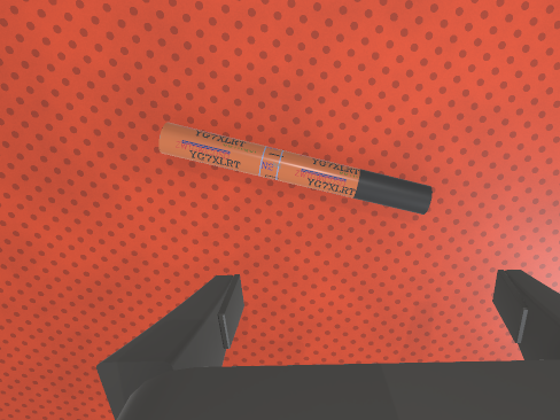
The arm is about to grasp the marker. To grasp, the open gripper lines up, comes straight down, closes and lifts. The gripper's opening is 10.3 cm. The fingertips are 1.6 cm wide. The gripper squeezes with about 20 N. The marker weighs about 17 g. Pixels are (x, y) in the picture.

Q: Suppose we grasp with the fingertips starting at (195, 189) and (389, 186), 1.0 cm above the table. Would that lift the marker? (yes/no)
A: no
